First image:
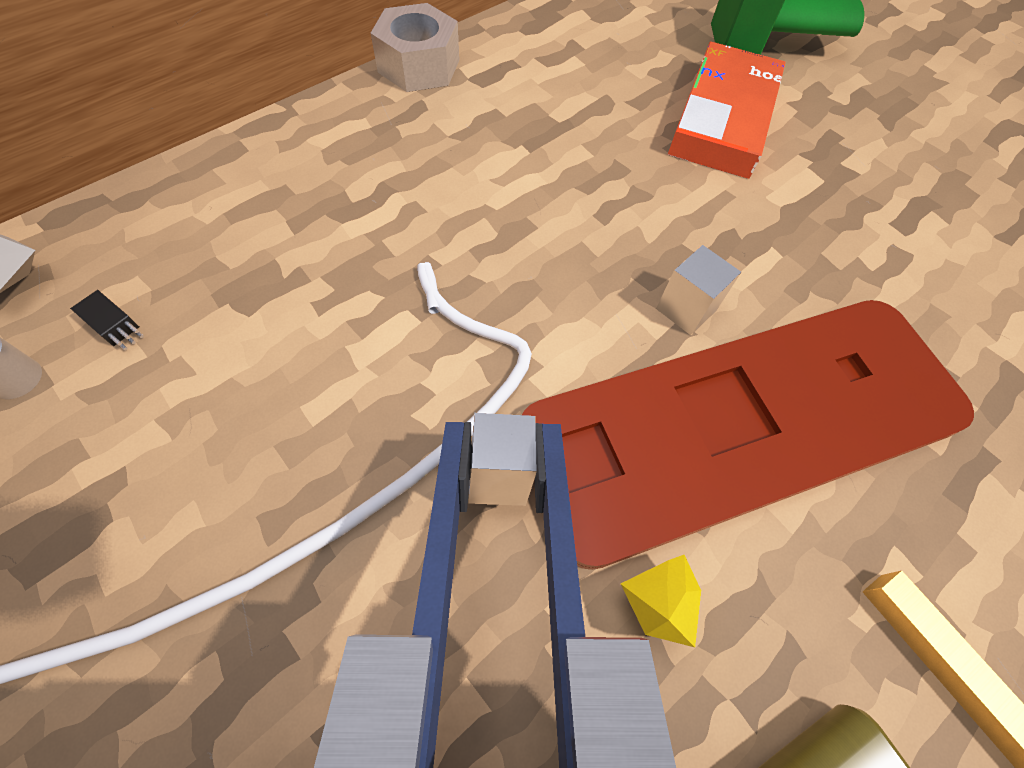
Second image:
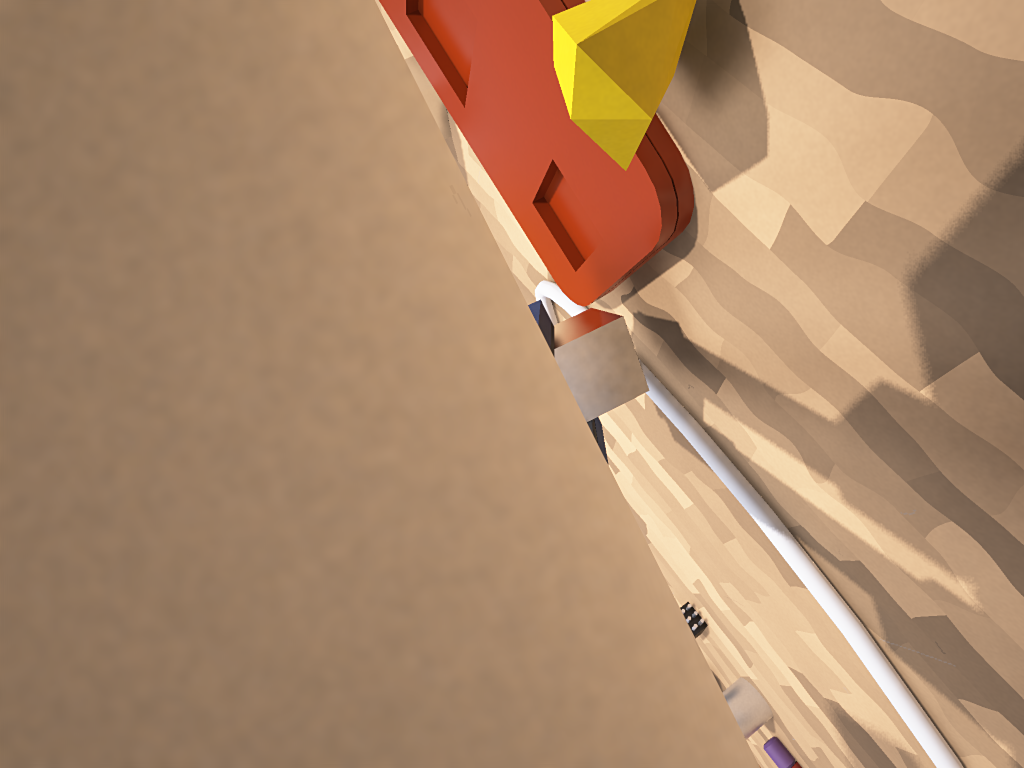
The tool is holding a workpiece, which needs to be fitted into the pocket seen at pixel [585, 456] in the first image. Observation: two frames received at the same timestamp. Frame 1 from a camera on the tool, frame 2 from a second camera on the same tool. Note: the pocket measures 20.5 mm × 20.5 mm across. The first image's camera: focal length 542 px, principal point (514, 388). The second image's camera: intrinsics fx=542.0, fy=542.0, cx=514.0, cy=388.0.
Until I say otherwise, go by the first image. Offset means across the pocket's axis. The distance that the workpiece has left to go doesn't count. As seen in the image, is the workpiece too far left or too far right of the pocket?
Too far left
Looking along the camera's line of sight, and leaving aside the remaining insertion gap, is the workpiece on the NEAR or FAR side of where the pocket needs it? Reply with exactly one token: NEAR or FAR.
NEAR
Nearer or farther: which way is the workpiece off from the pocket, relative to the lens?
Nearer
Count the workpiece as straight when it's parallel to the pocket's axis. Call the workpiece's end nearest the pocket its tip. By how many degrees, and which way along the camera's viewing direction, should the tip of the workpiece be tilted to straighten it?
8.3° away from the camera
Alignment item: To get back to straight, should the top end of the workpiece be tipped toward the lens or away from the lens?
The top end should be tipped 8.3° toward the lens.
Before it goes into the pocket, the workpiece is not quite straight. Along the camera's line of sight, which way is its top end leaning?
Away from the camera
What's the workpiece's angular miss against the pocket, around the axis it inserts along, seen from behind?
20.2 degrees clockwise
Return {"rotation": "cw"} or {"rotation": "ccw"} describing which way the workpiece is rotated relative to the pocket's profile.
{"rotation": "cw"}
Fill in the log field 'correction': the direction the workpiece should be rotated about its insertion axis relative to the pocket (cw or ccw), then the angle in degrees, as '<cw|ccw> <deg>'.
ccw 20.2
